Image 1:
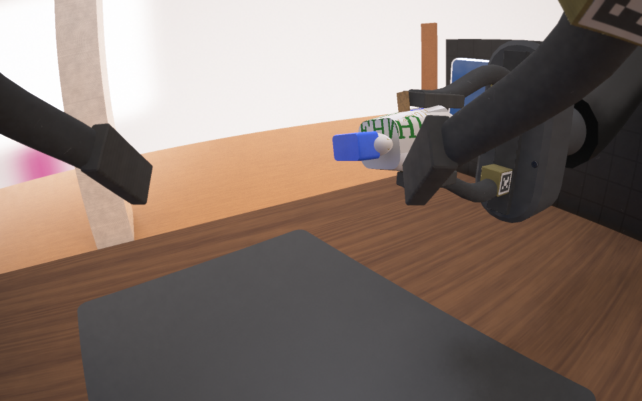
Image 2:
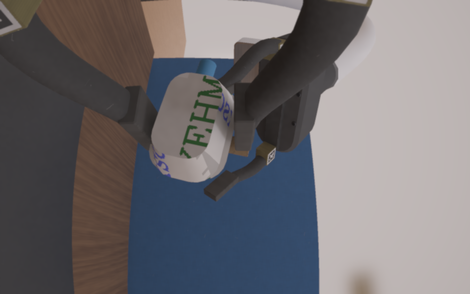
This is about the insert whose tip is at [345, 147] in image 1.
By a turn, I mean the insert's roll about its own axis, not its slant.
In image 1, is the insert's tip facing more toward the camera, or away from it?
toward

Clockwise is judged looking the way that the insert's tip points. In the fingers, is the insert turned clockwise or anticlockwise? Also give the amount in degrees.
12° clockwise

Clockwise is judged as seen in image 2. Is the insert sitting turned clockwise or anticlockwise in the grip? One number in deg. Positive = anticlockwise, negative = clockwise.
-12
